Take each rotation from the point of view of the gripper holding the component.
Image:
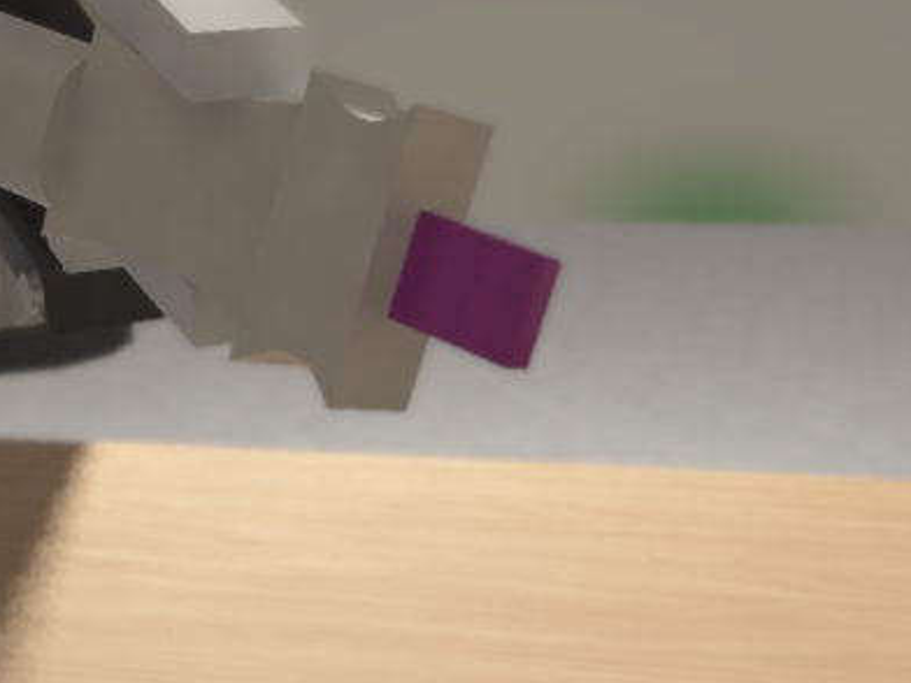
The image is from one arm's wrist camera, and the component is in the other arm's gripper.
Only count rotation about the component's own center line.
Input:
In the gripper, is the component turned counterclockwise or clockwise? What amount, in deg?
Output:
22° counterclockwise
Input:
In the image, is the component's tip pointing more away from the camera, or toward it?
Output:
Toward
